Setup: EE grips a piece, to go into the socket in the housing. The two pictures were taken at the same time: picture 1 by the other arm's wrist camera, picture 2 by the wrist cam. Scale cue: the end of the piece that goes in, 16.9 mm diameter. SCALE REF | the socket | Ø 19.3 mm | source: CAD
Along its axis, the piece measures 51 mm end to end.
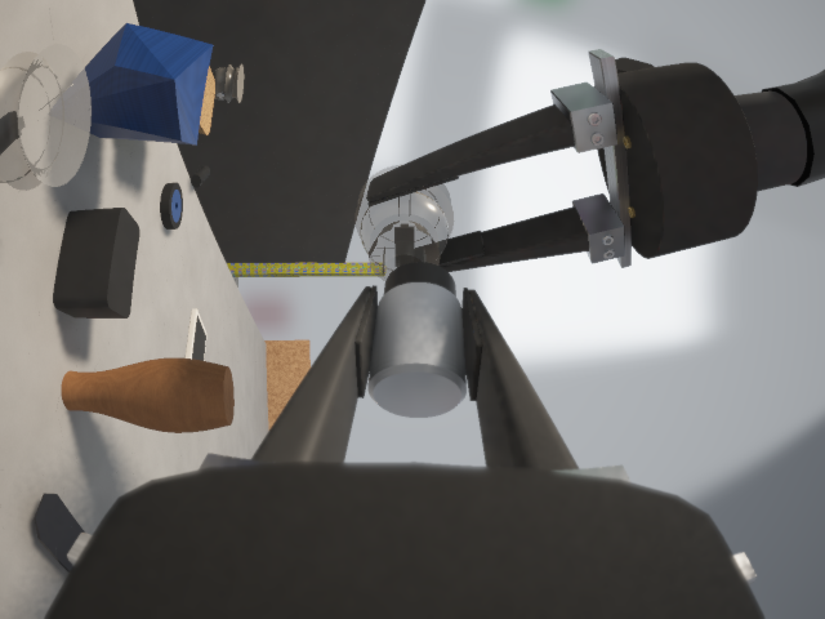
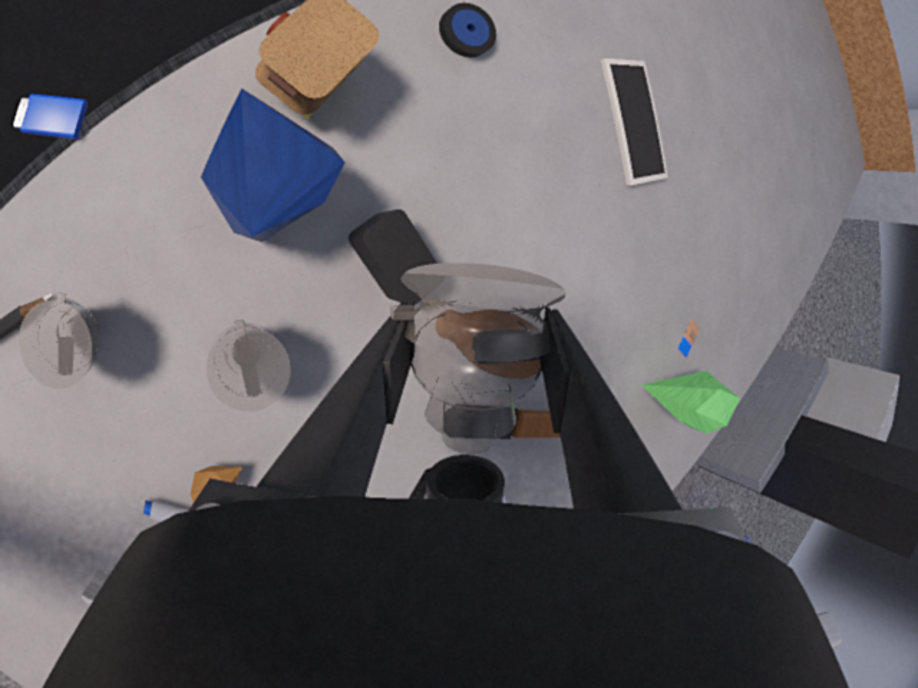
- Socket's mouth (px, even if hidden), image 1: (420, 289)
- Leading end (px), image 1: (404, 272)
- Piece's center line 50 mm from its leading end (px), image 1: (404, 208)
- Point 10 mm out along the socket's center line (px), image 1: (420, 270)
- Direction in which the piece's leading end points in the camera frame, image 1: [0.02, 0.65, -0.76]
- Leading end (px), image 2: (467, 439)
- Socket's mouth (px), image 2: (465, 479)
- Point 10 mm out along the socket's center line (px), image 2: (467, 456)
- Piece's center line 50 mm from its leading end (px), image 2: (483, 285)
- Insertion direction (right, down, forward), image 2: [-0.03, 0.91, 0.42]
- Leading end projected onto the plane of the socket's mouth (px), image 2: (466, 466)
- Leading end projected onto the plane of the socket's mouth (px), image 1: (402, 293)
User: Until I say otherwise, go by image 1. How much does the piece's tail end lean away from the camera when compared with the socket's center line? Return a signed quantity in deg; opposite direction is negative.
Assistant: 4
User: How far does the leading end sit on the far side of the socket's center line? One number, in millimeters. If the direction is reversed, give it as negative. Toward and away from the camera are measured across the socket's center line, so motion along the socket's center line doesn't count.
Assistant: 2.5
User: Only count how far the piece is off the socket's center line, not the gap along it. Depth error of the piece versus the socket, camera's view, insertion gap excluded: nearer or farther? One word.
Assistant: farther
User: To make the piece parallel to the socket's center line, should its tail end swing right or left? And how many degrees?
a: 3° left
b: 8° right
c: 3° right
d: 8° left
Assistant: c
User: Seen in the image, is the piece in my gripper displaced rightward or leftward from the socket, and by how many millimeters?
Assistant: Leftward, 6.0 mm
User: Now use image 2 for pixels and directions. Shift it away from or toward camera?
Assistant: Toward
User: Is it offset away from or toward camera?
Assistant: Away
